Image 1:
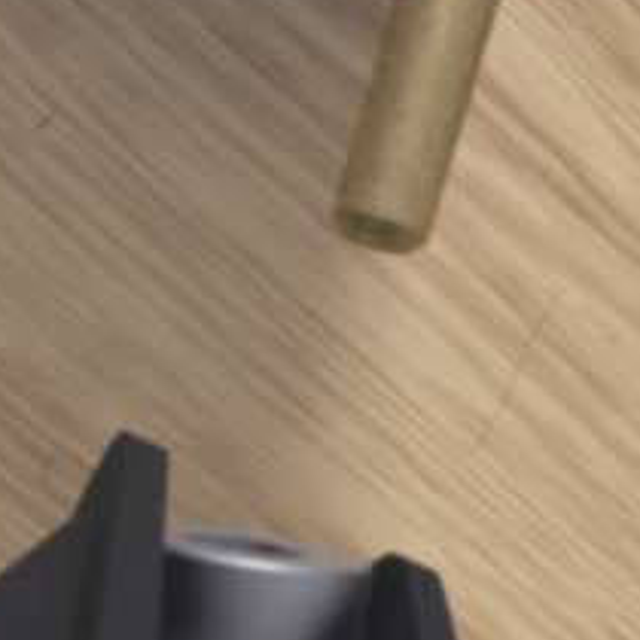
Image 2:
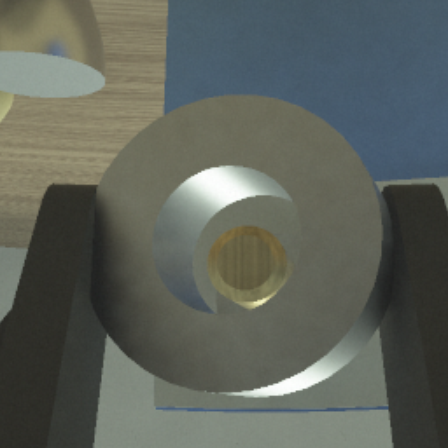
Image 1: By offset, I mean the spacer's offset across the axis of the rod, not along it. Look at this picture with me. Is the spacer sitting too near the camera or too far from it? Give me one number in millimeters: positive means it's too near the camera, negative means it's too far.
+4 mm
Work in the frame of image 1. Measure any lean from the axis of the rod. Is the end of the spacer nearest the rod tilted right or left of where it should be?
left
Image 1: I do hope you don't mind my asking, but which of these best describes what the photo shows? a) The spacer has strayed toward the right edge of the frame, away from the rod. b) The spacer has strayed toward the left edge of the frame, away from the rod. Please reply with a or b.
b
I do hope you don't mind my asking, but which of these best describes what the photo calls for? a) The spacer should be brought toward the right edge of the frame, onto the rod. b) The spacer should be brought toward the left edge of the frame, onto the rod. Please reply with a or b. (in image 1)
a
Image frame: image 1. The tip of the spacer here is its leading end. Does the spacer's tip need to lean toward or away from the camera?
It needs to lean away from the camera.
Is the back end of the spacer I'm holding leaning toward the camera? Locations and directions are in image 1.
No.
